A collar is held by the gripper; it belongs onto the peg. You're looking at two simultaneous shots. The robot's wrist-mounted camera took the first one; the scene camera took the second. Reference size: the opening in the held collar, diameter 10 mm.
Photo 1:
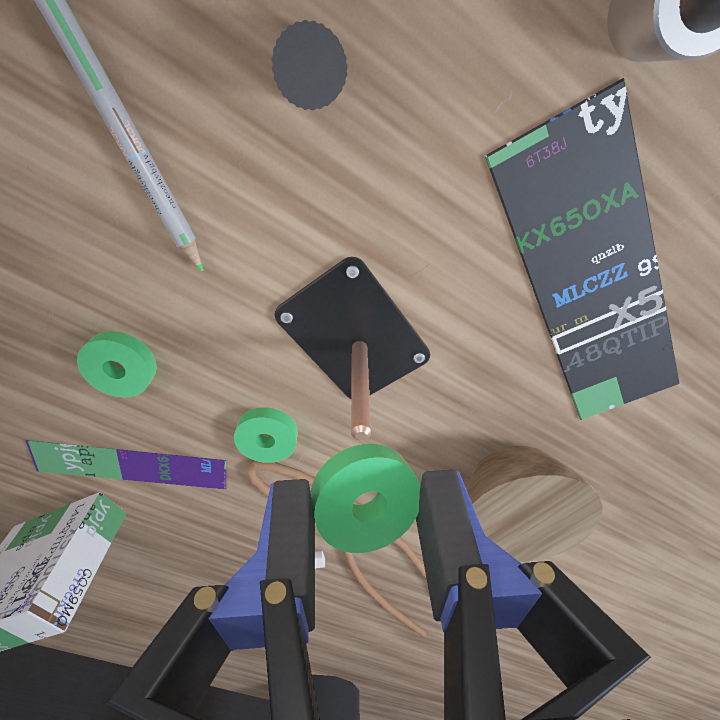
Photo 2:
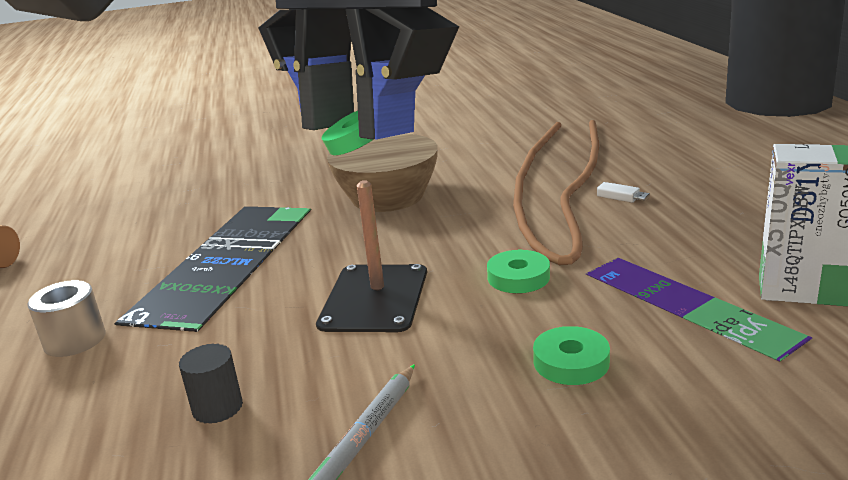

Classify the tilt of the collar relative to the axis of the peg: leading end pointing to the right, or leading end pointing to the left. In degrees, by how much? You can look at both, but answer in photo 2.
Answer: right, 21°
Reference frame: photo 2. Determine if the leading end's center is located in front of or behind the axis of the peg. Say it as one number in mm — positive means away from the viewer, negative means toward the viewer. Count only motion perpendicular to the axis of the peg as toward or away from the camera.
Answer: 1
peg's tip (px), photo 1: (361, 436)
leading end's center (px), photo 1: (362, 490)
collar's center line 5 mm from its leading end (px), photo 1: (366, 500)
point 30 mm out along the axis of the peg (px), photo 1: (362, 511)
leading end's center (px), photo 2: (359, 137)
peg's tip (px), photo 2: (363, 182)
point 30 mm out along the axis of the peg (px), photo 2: (355, 120)
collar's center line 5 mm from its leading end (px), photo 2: (354, 128)
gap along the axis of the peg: 22 mm
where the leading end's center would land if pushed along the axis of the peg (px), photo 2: (365, 181)
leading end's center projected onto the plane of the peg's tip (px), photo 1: (361, 439)
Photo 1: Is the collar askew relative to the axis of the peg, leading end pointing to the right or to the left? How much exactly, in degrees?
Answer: left, 15°
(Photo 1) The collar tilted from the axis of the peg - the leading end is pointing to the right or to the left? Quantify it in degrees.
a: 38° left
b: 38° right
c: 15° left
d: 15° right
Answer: c
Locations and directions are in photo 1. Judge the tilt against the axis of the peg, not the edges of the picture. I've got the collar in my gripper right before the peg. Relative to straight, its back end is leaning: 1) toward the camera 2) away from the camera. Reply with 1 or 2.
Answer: 1
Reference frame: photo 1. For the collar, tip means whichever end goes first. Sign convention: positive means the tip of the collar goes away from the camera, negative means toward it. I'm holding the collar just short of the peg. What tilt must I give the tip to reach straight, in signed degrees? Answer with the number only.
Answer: -15
